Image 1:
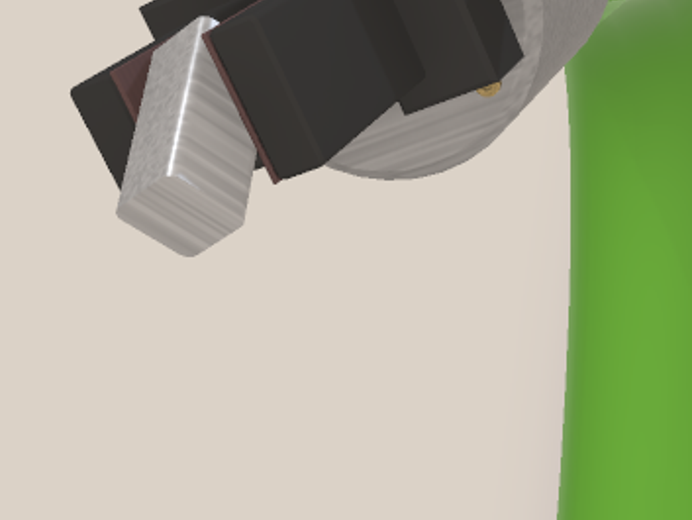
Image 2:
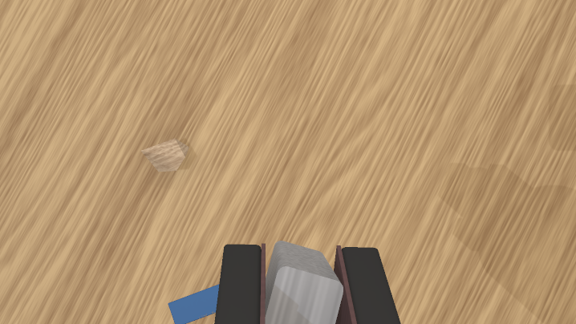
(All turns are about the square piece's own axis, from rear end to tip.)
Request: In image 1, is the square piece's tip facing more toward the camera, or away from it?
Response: Toward
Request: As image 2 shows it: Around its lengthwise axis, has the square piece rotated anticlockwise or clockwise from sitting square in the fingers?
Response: Clockwise
